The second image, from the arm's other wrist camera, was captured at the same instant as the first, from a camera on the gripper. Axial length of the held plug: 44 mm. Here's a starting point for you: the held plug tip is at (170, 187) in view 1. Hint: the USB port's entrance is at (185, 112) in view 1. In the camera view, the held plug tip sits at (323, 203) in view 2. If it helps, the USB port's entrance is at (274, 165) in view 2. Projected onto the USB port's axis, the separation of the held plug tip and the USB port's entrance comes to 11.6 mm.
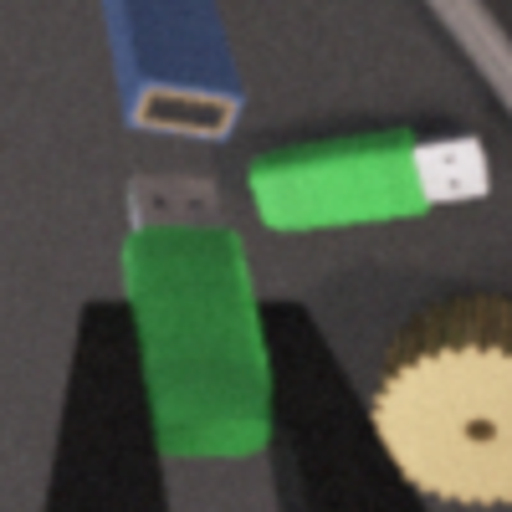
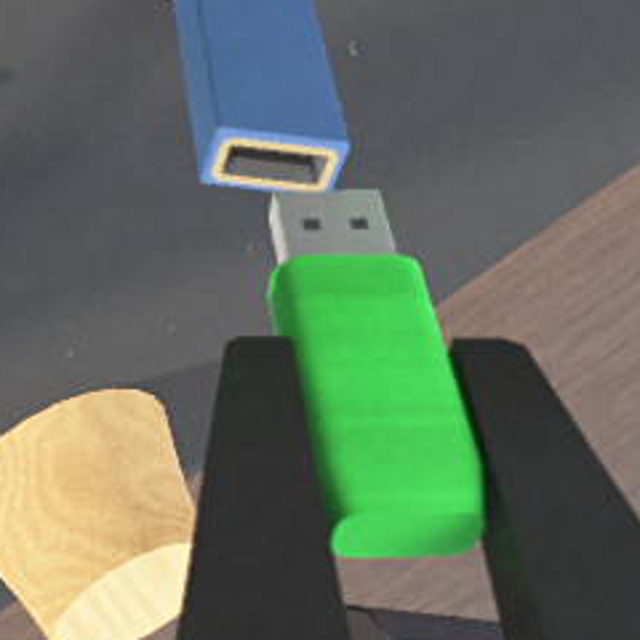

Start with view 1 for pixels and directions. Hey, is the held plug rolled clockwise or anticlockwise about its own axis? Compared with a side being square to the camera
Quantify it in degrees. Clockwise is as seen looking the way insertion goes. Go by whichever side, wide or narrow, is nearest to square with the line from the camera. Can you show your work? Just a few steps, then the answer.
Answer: Across its tip, its midline runs from (130, 186) to (210, 188)
Square to the camera, that would run from (130, 194) to (210, 180)
So it's rolled about 17° clockwise
Final answer: 17 degrees clockwise
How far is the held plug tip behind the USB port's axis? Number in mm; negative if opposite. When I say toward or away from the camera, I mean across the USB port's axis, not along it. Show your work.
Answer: View 1: tip at (170, 187), USB port at (185, 112)
View 2: tip at (323, 203), USB port at (274, 165)
Let g be the gap along the axis, d the offset away from view 1's camera, and s the offset to the right in view 1
s ≈ -4.7 mm
In view 1 it looks 10.1 mm out along the axis: 0.65 g + 0.76 d + 0.02 s = 10.1
In view 2 it looks 5.3 mm out along the axis: 0.69 g - 0.73 d + 0.04 s = 5.3
Solving: g = 11.6 mm, d = 3.5 mm
Final answer: 3.5
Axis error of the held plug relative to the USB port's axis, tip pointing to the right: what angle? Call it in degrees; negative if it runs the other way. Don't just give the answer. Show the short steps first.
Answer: Tip at (170, 187)
30 mm back along its center line: (198, 346)
If it were straight, that would be at (201, 347)
The difference has a component of 3.6 px to the left
At about 7.74 px/mm, that's 3.6 / 7.74 = 0.5 mm
Its back end leans asin(0.5 / 30) = 1° that way, so its tip points to the right
Final answer: 1
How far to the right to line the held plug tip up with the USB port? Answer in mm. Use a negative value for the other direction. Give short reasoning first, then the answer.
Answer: Tip at (170, 187), USB port at (185, 112)
Gap along the axis ≈ 11.6 mm
Pushed straight in, it lands at (159, 135)
Its miss has a component of 30.6 px to the left
Scale that way ≈ 6.53 px/mm
Offset = 30.6 / 6.53 = 4.7 mm
Final answer: 4.7
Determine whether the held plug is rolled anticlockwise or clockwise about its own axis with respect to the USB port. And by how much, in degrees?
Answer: 9 degrees anticlockwise
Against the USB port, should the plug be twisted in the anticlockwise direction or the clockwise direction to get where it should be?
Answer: clockwise
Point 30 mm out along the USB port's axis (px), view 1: (219, 256)
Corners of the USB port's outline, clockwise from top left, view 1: (151, 93), (229, 105), (218, 130), (142, 118)
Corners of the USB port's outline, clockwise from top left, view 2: (230, 143), (330, 155), (317, 185), (219, 174)
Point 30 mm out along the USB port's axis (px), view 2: (312, 353)
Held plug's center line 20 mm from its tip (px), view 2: (356, 335)
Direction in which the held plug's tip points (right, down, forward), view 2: [-0.03, -0.69, 0.73]
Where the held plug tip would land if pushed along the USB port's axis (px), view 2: (307, 135)
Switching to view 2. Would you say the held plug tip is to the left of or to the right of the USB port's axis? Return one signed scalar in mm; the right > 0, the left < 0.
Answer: 4.6
